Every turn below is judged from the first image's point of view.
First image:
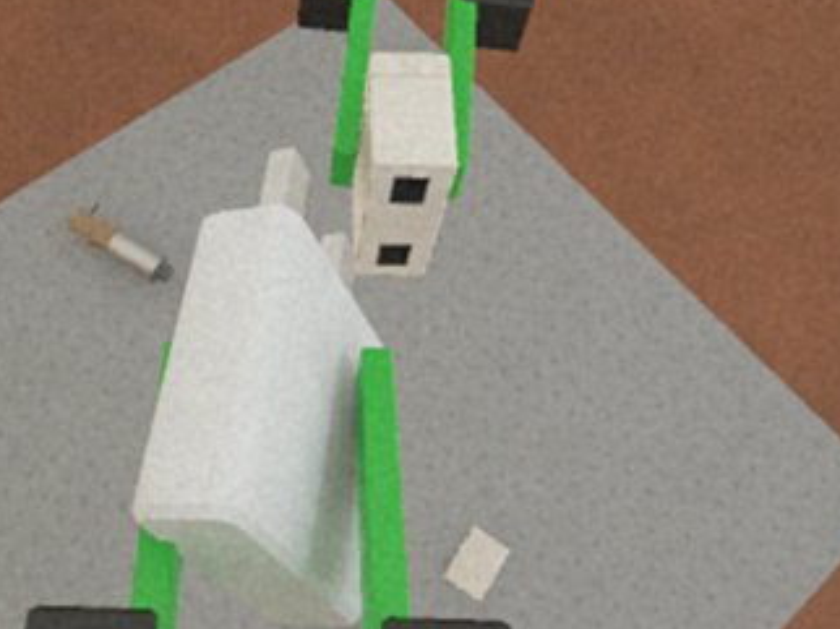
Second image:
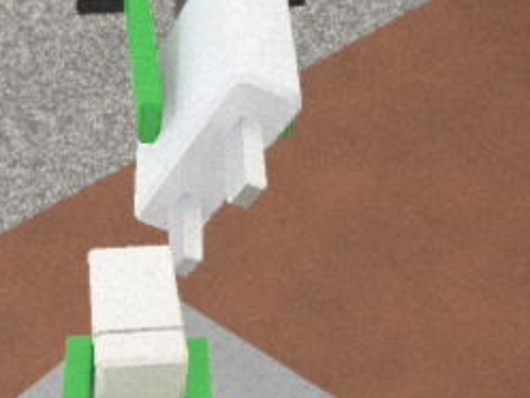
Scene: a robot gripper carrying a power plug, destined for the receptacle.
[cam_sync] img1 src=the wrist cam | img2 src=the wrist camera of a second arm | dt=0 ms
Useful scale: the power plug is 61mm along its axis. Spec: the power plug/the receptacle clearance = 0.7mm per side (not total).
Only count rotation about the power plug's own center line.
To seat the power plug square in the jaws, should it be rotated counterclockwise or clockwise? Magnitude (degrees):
24.4° clockwise
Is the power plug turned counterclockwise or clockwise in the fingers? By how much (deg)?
24.4° counterclockwise
